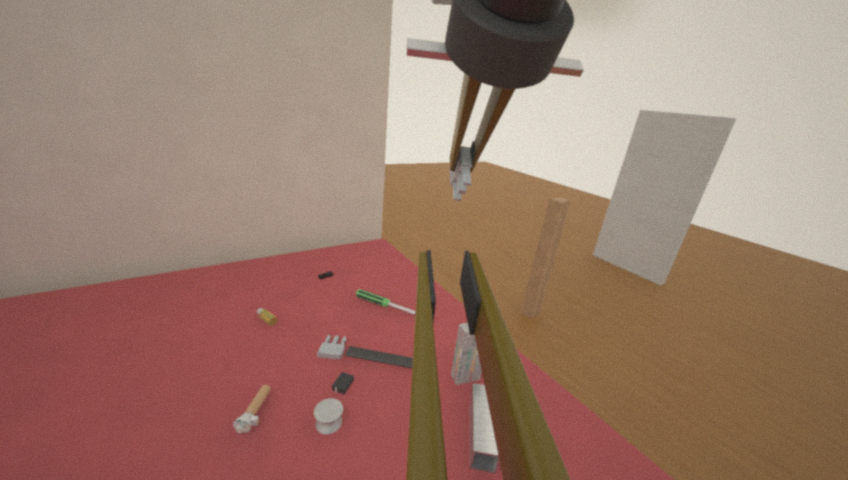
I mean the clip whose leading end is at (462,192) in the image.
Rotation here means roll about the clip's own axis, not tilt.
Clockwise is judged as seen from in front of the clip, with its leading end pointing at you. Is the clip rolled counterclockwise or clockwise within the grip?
clockwise

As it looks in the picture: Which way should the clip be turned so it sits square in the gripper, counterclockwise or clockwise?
counterclockwise
